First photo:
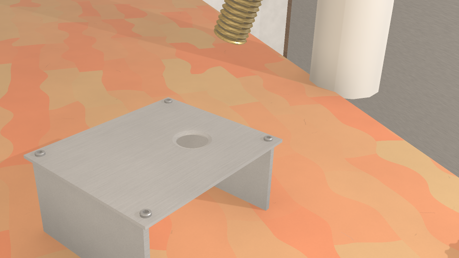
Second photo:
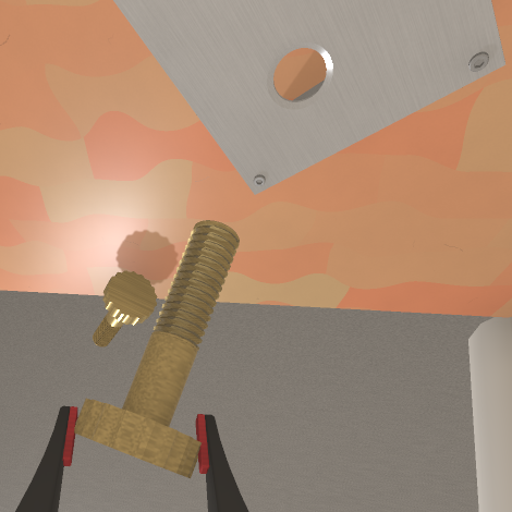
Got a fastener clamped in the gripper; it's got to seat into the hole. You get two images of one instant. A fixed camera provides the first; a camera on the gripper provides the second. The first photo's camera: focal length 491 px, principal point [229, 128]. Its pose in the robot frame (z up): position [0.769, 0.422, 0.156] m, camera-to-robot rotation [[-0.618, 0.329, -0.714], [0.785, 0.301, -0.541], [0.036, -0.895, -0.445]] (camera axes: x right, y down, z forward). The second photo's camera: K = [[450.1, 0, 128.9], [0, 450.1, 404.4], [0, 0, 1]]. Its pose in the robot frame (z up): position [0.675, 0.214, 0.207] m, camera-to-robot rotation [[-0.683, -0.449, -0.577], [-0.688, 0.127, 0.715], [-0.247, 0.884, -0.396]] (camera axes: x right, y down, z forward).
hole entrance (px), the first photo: [192, 139]
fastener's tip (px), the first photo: [229, 36]
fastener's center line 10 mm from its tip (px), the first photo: [237, 16]
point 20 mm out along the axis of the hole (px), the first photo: [192, 104]
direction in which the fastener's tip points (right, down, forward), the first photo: [-0.34, 0.79, 0.50]
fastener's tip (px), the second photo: [216, 234]
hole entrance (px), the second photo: [299, 77]
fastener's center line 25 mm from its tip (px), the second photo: [189, 304]
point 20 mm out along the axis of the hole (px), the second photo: [292, 115]
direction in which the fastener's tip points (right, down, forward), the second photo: [0.36, -0.93, 0.10]
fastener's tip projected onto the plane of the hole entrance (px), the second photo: [243, 117]
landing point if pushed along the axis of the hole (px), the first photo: [225, 152]
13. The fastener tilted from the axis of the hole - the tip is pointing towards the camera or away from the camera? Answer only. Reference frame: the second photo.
towards
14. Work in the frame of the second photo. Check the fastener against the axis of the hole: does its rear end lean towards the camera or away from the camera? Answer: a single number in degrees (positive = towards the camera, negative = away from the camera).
-16.4
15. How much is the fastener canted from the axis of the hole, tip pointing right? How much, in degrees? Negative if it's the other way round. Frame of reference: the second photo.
9.0
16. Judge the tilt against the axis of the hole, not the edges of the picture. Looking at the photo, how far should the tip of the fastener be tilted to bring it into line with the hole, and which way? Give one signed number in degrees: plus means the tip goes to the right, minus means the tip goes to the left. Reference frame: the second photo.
-9.0°
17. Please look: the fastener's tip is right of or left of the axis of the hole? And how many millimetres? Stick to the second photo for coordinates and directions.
16.2 mm left
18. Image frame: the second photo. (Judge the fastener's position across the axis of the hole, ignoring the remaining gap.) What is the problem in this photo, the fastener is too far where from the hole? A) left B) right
A
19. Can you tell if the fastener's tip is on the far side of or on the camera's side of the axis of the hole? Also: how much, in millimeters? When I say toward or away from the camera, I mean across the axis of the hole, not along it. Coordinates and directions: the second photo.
14.6 mm to the far side
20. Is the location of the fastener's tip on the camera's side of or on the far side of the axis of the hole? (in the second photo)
far side
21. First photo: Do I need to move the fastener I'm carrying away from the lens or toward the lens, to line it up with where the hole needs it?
I need to move it away from the lens.
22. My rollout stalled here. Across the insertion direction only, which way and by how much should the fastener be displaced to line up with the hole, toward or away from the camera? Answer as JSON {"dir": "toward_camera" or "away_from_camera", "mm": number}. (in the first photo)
{"dir": "away_from_camera", "mm": 13.5}
